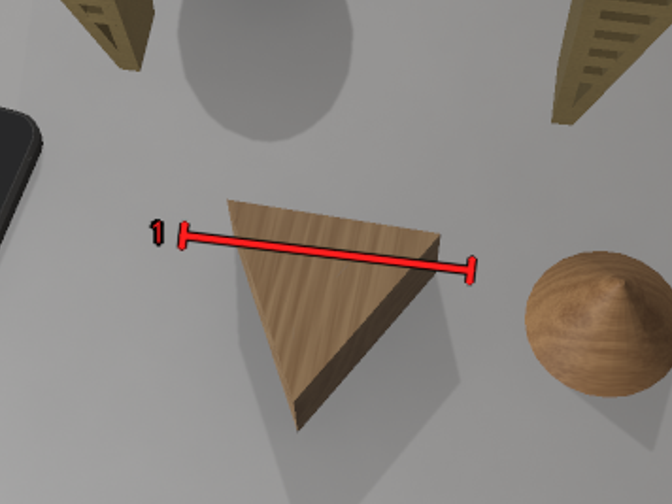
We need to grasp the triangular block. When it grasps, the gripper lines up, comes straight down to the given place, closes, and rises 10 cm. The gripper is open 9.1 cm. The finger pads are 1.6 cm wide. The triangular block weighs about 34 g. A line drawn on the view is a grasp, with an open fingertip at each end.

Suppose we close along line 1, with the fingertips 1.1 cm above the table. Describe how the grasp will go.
It's held firmly, and lifts cleanly.
